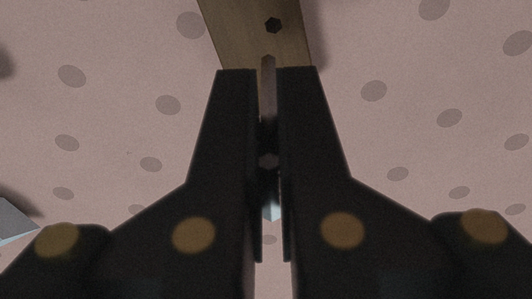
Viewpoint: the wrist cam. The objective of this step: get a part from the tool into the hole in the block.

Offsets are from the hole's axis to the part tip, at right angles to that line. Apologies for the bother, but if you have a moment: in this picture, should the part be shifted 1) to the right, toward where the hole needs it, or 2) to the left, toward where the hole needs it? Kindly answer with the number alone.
1
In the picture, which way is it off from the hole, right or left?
left
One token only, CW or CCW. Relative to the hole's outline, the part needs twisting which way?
CCW
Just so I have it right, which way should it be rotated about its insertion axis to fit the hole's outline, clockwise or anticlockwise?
Anticlockwise
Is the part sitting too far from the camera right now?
Yes
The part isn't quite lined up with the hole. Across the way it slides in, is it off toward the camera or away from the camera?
away
